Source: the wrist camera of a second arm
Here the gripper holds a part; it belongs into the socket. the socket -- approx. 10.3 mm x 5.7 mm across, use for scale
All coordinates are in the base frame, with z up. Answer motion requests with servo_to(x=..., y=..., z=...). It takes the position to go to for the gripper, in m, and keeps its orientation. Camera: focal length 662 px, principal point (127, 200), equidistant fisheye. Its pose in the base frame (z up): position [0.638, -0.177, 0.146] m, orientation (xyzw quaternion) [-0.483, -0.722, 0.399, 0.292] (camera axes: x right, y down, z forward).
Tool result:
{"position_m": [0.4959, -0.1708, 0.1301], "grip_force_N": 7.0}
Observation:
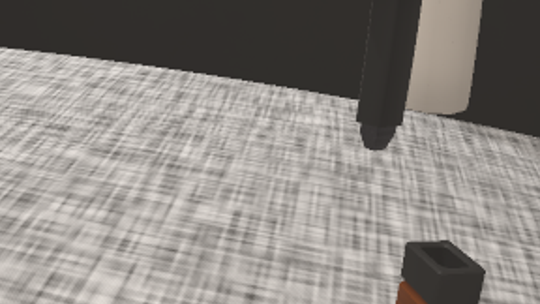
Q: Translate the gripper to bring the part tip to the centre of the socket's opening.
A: servo_to(x=0.5272, y=-0.1558, z=0.1270)
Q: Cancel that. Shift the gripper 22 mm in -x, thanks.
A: servo_to(x=0.4739, y=-0.1708, z=0.1301)
